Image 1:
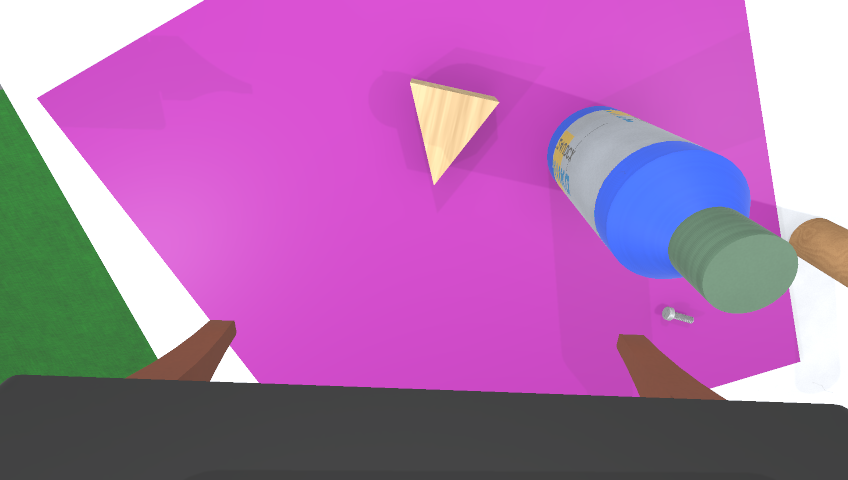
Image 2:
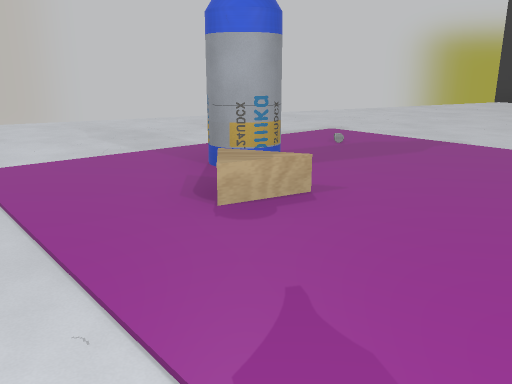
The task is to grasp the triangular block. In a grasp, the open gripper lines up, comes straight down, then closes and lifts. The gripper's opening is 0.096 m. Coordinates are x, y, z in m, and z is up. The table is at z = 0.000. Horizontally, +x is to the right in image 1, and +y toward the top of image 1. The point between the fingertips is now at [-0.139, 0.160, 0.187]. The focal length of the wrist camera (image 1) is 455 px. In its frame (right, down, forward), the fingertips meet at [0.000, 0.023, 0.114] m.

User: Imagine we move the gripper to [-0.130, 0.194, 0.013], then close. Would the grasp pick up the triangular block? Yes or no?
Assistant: Yes

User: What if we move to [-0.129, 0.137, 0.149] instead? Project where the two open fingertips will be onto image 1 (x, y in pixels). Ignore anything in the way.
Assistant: [318, 315] and [594, 325]

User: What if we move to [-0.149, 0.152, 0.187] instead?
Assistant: [201, 350] and [571, 364]
